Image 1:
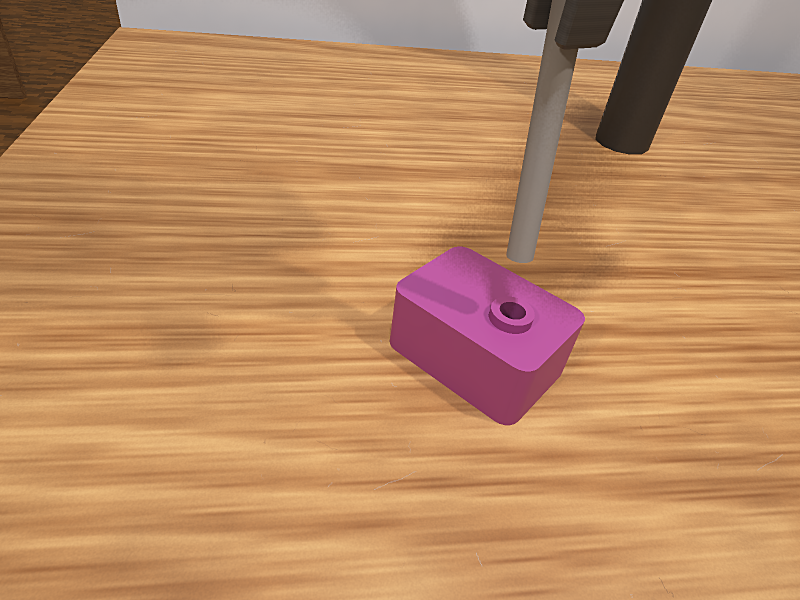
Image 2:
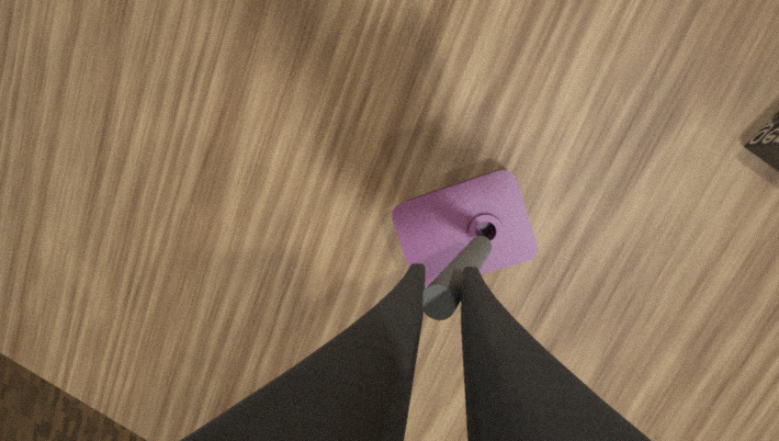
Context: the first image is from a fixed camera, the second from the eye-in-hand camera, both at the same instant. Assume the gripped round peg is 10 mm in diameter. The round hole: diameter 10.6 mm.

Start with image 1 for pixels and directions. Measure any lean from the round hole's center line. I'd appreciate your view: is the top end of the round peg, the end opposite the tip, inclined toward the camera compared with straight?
No
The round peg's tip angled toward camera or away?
toward
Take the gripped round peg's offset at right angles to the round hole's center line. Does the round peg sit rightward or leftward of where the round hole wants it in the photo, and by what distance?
Leftward, 3.5 mm
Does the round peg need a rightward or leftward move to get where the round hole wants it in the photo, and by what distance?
Rightward, 3.5 mm
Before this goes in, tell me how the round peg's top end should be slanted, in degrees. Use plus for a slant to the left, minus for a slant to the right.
-5°
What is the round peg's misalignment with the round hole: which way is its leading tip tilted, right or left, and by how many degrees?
Right, 5 degrees
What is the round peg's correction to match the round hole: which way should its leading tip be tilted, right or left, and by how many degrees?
Left, 5 degrees
